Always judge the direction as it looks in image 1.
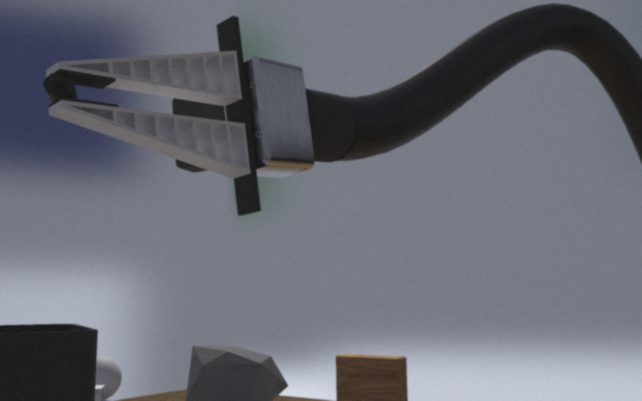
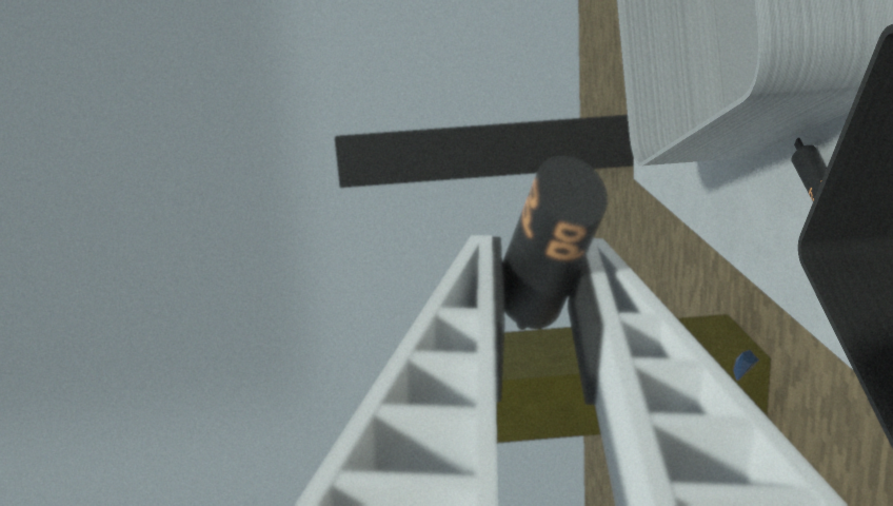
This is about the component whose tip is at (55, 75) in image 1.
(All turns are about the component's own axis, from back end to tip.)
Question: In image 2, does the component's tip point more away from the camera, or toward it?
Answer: Away
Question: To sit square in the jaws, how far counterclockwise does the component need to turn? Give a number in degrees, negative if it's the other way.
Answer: 16
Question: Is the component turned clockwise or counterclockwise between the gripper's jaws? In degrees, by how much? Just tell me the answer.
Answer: 16° clockwise
